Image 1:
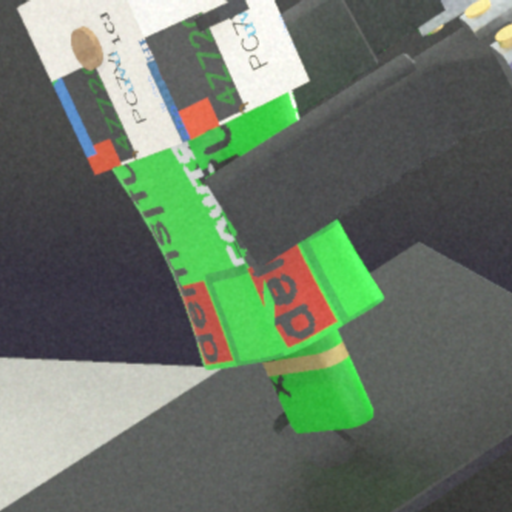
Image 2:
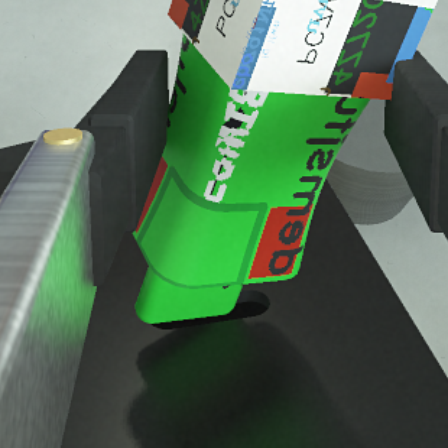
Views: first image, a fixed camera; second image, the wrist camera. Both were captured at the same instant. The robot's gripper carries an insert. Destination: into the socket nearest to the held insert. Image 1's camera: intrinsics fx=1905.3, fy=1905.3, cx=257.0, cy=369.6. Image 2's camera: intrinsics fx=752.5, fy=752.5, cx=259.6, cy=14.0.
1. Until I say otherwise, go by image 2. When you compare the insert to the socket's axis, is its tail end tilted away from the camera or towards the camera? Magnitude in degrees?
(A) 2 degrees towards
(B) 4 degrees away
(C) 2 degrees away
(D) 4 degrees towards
D
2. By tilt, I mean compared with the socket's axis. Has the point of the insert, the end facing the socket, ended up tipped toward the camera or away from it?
Away from it
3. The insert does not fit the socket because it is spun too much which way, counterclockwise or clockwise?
counterclockwise
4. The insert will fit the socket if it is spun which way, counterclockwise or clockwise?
clockwise
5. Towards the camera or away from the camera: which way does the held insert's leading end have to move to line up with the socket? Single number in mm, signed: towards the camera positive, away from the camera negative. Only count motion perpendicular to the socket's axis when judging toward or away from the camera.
-3.6
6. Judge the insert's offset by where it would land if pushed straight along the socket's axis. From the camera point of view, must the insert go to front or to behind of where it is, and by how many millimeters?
To behind, 3.6 mm
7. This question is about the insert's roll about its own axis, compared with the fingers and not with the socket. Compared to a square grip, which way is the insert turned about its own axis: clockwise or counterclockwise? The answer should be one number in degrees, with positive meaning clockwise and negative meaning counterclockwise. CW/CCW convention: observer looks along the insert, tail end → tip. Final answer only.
-29
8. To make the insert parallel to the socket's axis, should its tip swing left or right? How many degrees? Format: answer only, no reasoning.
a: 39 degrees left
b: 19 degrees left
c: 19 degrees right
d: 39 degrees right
c
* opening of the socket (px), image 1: [314, 435]
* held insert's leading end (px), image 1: [334, 424]
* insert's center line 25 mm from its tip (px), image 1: [278, 302]
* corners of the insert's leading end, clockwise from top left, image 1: [292, 434], [312, 421], [378, 414], [357, 427]
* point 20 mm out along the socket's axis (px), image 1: [273, 352]
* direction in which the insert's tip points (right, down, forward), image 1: [0.41, 0.89, 0.17]
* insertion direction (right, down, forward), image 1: [0.38, 0.78, 0.49]
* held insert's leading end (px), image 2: [185, 309]
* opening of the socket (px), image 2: [210, 309]
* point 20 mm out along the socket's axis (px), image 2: [206, 227]
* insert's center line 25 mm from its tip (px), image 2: [222, 210]
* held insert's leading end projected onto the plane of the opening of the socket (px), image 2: [185, 322]
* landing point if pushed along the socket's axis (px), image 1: [340, 437]
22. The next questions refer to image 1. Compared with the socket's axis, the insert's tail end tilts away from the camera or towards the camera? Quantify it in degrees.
20 degrees away
